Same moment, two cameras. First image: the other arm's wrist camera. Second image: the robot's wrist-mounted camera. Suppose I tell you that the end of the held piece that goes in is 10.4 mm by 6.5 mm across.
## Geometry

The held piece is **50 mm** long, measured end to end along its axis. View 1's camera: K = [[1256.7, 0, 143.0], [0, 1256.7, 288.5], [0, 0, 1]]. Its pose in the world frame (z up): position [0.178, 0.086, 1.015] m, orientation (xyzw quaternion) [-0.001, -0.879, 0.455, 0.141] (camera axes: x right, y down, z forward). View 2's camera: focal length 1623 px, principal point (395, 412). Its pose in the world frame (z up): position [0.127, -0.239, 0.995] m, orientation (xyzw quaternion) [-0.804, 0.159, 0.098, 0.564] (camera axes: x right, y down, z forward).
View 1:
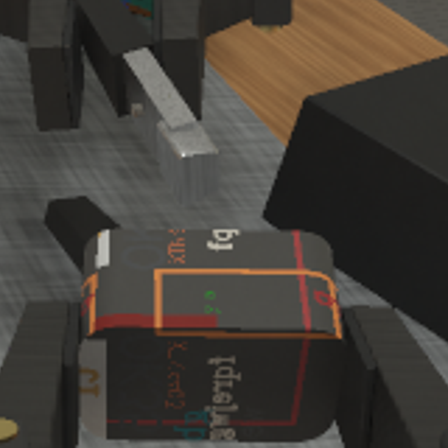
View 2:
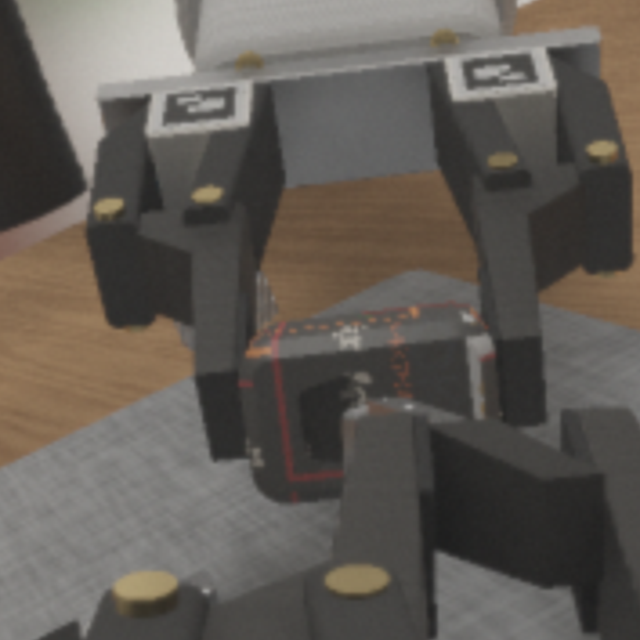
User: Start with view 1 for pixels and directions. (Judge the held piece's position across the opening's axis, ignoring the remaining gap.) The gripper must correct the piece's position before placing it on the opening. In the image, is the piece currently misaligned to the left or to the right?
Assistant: To the left
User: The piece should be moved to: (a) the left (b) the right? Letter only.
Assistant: b
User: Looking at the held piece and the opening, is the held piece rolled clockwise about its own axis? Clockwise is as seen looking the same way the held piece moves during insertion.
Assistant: Yes
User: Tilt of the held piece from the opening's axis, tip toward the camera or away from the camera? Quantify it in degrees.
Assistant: 3° away
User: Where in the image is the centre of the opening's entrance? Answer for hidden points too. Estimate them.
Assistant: (243, 280)
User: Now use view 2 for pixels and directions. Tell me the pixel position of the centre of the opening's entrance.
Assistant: (330, 422)
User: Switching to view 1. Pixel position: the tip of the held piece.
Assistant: (200, 177)
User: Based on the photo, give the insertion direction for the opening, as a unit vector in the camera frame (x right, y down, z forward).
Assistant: [0.00, 0.70, -0.71]
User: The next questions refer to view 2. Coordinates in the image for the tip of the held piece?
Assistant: (368, 443)
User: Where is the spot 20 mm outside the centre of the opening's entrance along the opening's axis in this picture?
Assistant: (324, 456)
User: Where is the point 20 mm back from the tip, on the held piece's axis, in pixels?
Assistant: (438, 473)
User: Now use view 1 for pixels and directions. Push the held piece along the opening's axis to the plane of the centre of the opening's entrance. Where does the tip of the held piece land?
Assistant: (205, 274)
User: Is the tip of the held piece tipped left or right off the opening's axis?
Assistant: Right
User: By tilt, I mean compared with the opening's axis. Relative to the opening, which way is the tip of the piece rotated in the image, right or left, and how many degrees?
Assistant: Right, 21 degrees
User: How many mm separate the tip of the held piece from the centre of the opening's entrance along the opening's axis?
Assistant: 20 mm
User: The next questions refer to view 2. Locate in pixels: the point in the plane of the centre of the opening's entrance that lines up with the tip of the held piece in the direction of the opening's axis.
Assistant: (371, 409)
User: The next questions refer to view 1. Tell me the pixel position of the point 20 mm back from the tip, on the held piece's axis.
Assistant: (149, 99)
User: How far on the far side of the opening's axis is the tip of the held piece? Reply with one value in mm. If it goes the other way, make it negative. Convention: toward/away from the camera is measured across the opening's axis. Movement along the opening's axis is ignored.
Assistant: -2
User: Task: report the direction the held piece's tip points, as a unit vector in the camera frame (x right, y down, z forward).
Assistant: [0.37, 0.66, -0.66]
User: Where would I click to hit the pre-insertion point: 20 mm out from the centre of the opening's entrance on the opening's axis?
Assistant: (235, 184)
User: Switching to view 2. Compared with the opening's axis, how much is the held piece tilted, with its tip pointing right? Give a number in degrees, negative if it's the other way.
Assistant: -21
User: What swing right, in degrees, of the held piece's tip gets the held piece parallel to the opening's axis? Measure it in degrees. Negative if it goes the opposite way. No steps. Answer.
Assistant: 21
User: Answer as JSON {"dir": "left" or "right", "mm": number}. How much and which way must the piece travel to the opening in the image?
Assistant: {"dir": "left", "mm": 5}
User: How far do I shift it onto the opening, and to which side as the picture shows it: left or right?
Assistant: 5 mm to the left
